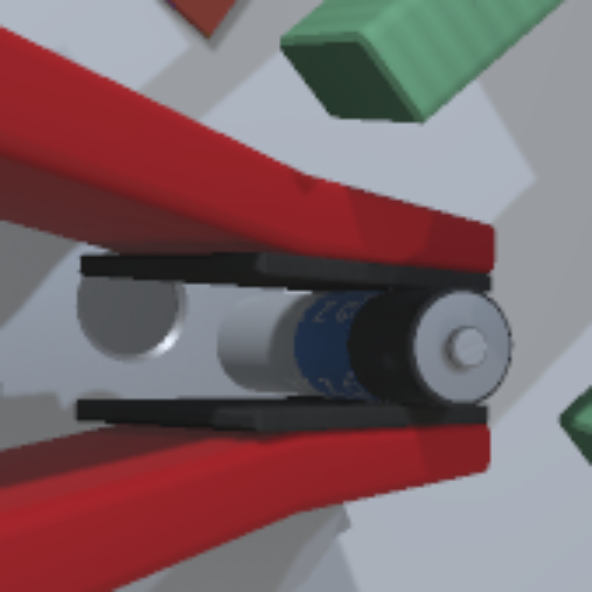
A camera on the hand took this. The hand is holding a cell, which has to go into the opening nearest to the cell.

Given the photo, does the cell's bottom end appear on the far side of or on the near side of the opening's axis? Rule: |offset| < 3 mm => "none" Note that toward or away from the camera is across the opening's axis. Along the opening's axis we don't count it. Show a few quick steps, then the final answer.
Leading end at (260, 343), opening at (132, 304)
Gap along the axis ≈ 27.5 mm
Pushed straight in, it lands at (162, 341)
Its miss has a component of 29.3 px to the far side
Scale that way ≈ 7.71 px/mm
Offset = 29.3 / 7.71 = 3.8 mm
Answer: far side
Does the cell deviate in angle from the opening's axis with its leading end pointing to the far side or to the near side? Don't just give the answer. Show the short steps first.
Leading end at (260, 343)
30 mm back along its center line: (387, 345)
If it were straight, that would be at (400, 347)
The difference has a component of 12.1 px to the near side
At about 9.21 px/mm, that's 12.1 / 9.21 = 1.3 mm
Its back end leans asin(1.3 / 30) = 2° that way, so its leading end points to the far side
Answer: far side
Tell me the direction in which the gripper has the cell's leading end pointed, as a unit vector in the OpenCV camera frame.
[-0.50, 0.00, 0.86]
